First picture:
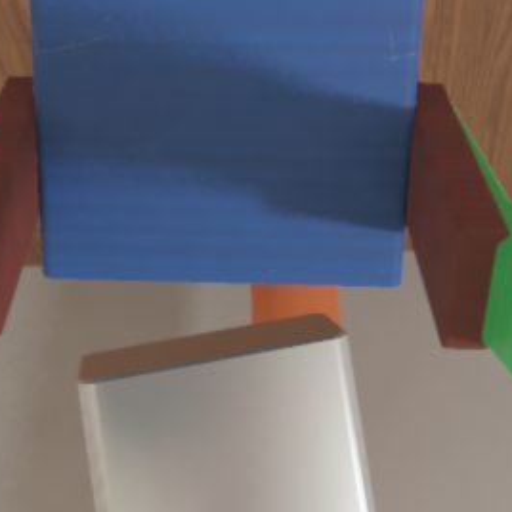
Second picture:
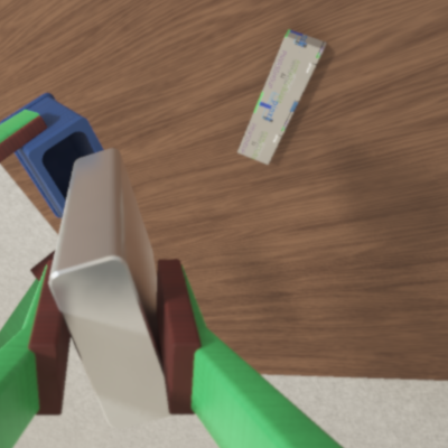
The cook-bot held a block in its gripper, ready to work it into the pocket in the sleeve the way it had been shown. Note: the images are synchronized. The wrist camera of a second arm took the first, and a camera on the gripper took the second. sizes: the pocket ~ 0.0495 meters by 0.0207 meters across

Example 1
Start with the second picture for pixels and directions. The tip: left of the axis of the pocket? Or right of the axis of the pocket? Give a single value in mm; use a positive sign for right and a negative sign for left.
2.4
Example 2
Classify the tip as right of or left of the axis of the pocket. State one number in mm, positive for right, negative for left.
2.4
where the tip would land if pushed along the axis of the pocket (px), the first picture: (210,234)
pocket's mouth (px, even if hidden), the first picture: (220,240)
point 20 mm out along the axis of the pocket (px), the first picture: (219,343)
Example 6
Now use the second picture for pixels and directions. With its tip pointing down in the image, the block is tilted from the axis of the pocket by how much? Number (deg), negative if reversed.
-1
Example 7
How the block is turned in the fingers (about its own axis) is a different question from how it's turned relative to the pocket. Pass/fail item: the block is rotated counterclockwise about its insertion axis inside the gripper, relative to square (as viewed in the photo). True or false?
True
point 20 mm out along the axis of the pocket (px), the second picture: (107,207)
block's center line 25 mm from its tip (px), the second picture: (114,238)
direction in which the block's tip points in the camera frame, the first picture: [-0.15, -0.99, 0.05]
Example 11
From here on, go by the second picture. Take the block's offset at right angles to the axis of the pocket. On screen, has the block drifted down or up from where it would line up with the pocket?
Down
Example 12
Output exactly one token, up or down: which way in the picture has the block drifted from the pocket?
down
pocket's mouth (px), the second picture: (89,191)
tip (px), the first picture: (209,344)
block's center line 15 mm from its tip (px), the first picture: (222,430)
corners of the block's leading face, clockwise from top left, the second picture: (73,161), (117,147), (152,255), (112,266)
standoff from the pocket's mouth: 21.4 mm
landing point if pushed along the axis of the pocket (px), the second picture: (95,192)
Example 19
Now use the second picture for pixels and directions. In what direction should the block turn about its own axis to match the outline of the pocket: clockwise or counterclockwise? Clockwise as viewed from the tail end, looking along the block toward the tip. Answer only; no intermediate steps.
counterclockwise
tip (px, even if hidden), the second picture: (114,209)
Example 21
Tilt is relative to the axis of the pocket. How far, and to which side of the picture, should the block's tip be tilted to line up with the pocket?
22° to the left
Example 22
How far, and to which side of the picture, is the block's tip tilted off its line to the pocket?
22° to the right
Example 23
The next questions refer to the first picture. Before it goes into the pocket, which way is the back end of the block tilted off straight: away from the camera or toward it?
The back end is tilted 20° toward the camera.
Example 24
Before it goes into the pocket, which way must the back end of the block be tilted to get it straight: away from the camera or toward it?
The back end must be tilted 20° away from the camera.
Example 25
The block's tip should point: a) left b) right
b
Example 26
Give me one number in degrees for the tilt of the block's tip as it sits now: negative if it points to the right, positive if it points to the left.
+9°
